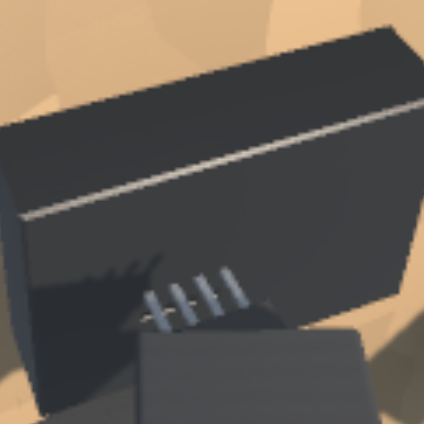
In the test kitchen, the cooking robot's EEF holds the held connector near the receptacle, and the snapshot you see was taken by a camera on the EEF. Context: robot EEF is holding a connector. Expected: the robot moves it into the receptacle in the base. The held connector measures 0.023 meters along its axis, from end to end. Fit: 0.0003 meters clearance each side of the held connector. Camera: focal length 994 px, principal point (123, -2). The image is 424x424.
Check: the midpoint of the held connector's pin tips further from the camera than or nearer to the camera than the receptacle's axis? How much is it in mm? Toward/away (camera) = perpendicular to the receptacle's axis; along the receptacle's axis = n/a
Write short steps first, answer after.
Tip at (186, 283), receptacle at (180, 304)
Gap along the axis ≈ 10.6 mm
Pushed straight in, it lands at (155, 222)
Its miss has a component of 83.5 px nearer to the camera
Scale that way ≈ 4.02 px/mm
Offset = 83.5 / 4.02 = 20.8 mm
Answer: Nearer, 20.8 mm
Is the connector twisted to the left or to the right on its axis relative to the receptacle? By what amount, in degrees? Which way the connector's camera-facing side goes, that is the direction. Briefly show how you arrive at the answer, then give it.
Across its tip, its midline runs from (144, 296) to (227, 270)
Matched to the receptacle, that would run from (144, 296) to (227, 270)
So it's rolled about 0°
Answer: 0°
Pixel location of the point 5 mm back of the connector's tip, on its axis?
(202, 311)
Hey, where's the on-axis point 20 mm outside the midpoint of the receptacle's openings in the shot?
(238, 421)
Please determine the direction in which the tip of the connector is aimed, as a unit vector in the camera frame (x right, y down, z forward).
[-0.35, -0.49, 0.80]
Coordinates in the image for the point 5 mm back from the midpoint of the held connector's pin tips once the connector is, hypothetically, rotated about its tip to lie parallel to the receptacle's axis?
(202, 314)
